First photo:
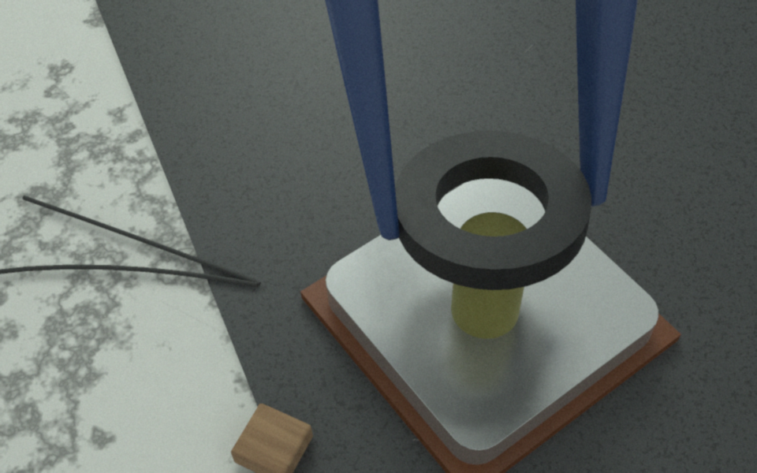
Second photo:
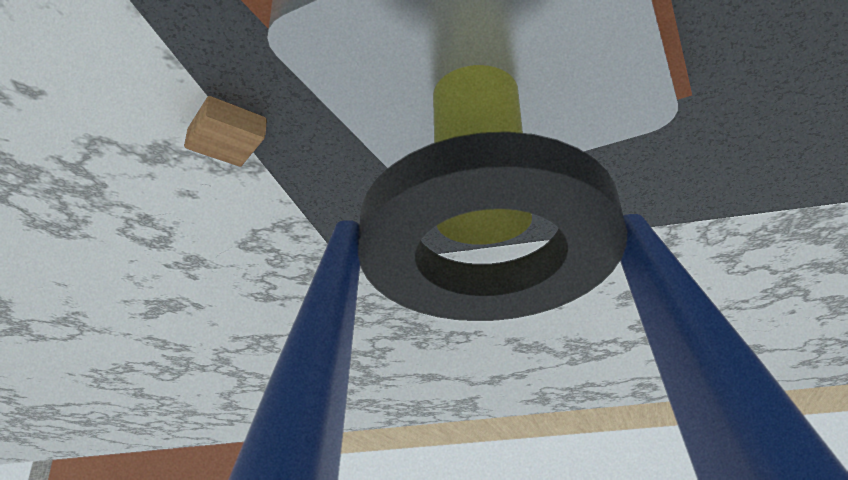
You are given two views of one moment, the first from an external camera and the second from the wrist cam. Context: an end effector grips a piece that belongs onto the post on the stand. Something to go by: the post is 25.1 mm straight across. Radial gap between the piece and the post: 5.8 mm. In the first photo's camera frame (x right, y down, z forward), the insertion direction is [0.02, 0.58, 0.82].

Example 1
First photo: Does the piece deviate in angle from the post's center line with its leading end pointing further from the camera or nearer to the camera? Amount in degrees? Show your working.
If it were straight, the piece would be seen about 37° from end-on
It's seen about 44° from end-on
Its tail end leans 44 - 37 = 7° further from the camera, so its leading end points nearer to the camera
=> nearer, 7°
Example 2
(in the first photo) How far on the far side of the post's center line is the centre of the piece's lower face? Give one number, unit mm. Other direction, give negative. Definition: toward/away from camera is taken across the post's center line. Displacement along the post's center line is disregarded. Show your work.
The first photo: leading end at (490, 217), post at (494, 242)
The second photo: leading end at (488, 222), post at (484, 222)
Let g be the gap along the axis, d the offset away from the first photo's camera, and s the offset to the right in the first photo
s ≈ -2.3 mm
In the first photo it looks 8.1 mm out along the axis: 0.58 g + 0.82 d + 0.01 s = 8.1
In the second photo it looks 0.2 mm out along the axis: 0.87 g - 0.44 d + 0.22 s = 0.2
Solving: g = 4.3 mm, d = 6.9 mm
=> 6.9
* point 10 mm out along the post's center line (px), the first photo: (496, 224)
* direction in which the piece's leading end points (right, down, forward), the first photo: [0.04, 0.68, 0.73]
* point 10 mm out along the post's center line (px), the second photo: (486, 256)
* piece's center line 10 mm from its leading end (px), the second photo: (490, 255)
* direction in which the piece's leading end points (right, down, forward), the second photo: [-0.01, -0.81, 0.59]
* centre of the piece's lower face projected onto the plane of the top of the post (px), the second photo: (486, 207)
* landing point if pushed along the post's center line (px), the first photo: (489, 224)
